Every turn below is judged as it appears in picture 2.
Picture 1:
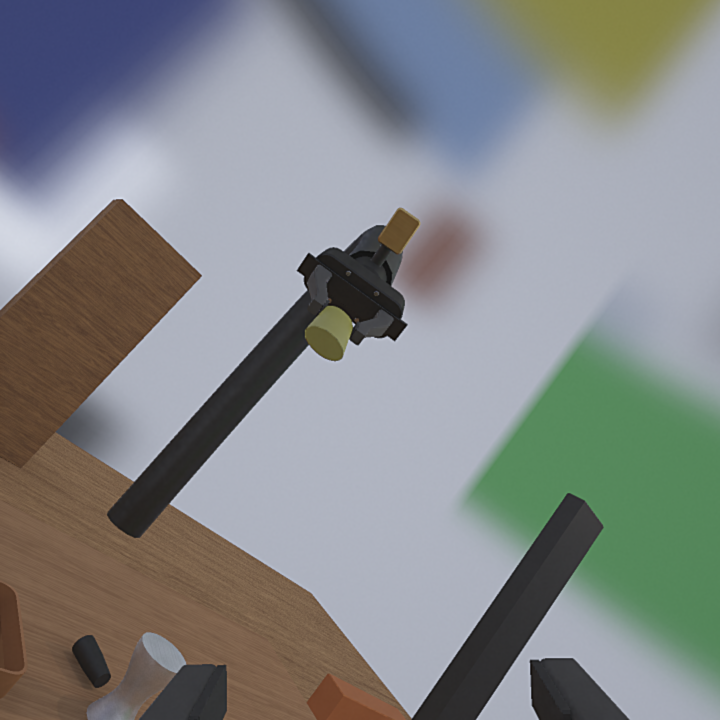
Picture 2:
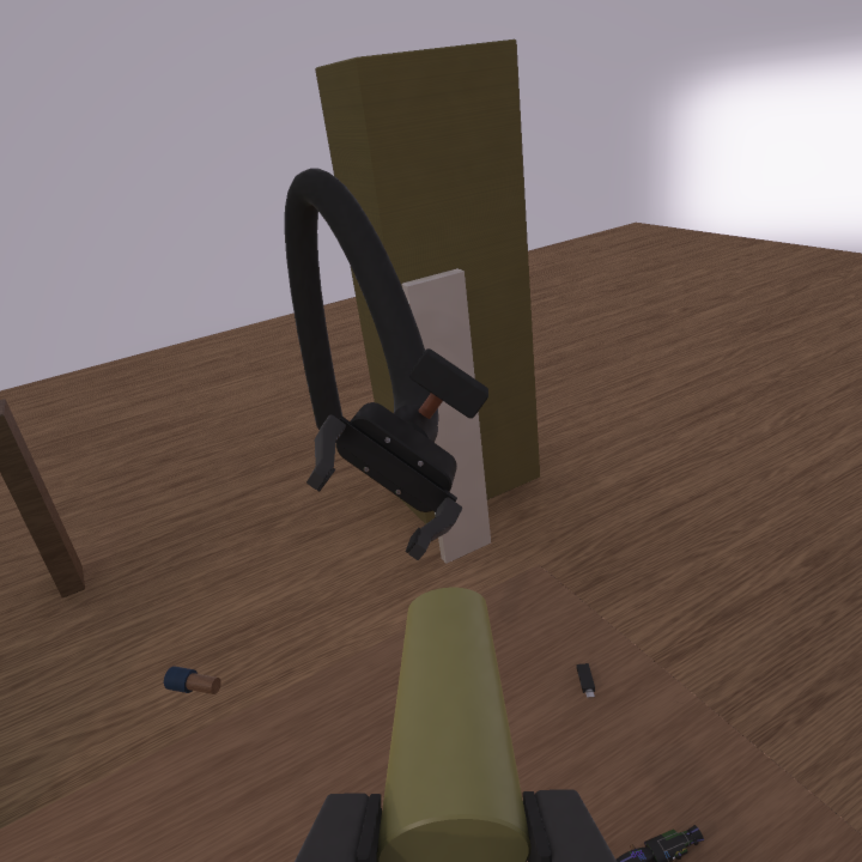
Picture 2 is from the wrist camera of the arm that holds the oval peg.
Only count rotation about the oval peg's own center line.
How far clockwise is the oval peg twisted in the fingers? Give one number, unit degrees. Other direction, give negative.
-6
